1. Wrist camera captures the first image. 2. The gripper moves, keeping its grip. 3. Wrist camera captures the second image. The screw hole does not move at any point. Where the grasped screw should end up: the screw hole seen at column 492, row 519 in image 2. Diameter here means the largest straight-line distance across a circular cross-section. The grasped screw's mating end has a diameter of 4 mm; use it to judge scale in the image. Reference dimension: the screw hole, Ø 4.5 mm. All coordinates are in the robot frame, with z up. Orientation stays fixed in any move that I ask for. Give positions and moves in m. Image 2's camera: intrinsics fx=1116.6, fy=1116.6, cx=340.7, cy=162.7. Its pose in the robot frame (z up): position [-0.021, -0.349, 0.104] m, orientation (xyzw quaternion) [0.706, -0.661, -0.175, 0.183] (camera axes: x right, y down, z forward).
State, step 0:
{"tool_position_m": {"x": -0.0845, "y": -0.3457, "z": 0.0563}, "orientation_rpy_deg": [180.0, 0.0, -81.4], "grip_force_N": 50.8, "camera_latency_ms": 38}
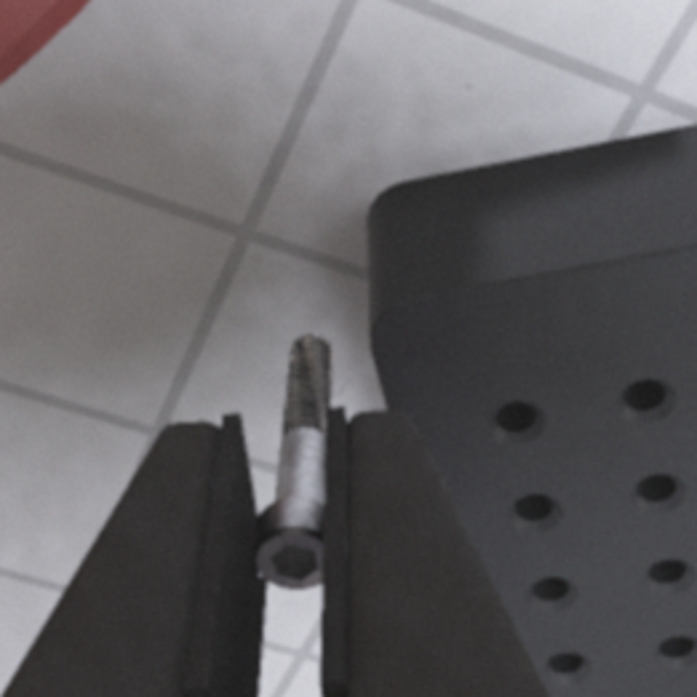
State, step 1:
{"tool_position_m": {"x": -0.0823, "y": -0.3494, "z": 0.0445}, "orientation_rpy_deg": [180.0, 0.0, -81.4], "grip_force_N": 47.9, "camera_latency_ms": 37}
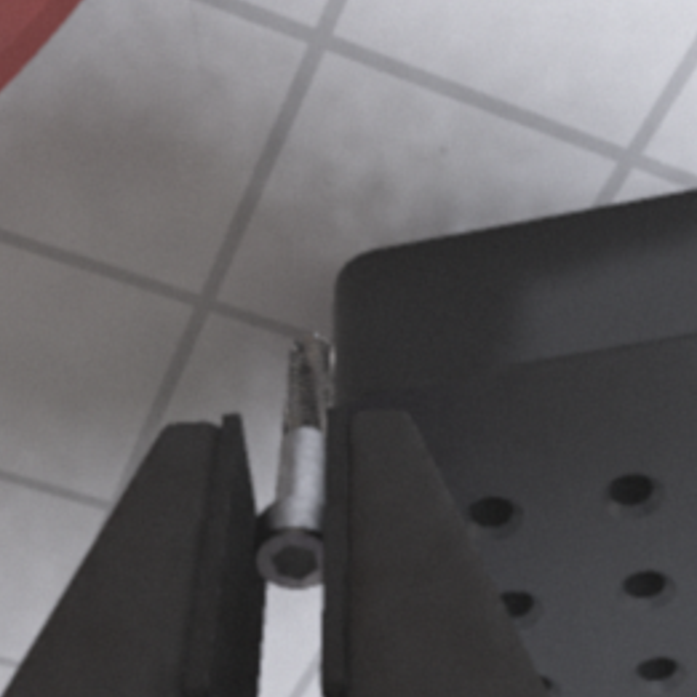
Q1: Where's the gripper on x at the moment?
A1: -0.0823 m
